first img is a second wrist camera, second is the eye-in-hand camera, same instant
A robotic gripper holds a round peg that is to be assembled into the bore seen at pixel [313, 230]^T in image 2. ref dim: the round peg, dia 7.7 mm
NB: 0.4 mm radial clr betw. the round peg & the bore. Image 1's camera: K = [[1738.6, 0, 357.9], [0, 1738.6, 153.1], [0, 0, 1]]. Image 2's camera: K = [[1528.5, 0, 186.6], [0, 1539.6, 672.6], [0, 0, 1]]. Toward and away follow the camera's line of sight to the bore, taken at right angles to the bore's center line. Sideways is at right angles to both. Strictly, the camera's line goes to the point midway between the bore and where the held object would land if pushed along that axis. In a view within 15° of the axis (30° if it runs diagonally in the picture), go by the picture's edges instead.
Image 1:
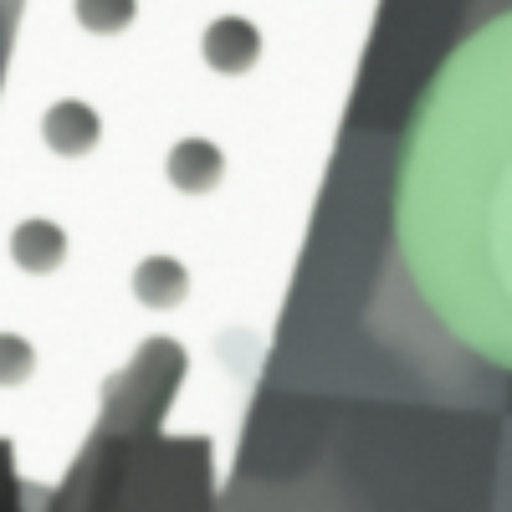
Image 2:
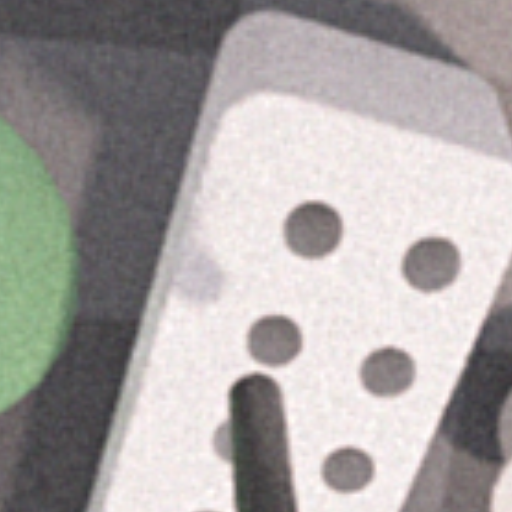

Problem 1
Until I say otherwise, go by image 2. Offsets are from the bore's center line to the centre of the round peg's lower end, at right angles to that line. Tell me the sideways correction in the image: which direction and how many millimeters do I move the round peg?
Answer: Right, 8.2 mm

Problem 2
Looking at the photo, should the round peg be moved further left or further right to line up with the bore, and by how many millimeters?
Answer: Further right, 8.2 mm

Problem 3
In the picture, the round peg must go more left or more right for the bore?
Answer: More right

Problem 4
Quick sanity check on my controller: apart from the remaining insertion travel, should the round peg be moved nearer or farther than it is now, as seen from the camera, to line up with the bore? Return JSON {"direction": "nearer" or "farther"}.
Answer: {"direction": "nearer"}

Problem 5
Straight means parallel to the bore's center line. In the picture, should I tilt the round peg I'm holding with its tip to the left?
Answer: No

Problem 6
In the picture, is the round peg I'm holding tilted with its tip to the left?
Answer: Yes

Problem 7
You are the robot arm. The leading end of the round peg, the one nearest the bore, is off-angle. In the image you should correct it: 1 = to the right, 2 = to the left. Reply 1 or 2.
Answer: 1
